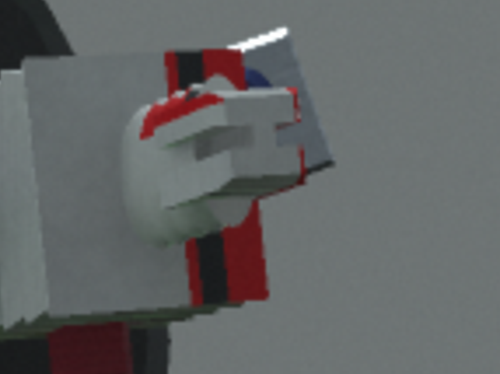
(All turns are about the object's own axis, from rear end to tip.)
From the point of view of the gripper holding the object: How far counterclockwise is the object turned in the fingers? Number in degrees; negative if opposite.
15

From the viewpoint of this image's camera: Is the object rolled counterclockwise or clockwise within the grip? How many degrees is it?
clockwise, 15 degrees

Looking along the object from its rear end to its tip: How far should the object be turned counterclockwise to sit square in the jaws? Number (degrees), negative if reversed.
-15
